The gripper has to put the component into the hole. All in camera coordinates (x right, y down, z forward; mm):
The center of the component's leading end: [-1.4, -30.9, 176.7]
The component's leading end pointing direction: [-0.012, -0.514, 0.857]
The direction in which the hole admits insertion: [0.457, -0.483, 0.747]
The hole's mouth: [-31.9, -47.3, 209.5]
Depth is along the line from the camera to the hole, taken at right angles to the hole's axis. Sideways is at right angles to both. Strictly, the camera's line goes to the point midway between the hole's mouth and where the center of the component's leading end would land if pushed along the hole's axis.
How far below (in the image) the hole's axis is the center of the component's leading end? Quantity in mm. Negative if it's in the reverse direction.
22

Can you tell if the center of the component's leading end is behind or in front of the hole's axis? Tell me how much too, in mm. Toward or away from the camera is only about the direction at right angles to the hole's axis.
In front, 38 mm

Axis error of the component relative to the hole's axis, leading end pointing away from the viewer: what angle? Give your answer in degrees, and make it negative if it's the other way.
24.2

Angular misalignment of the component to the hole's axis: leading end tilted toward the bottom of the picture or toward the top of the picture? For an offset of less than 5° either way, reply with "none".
Up
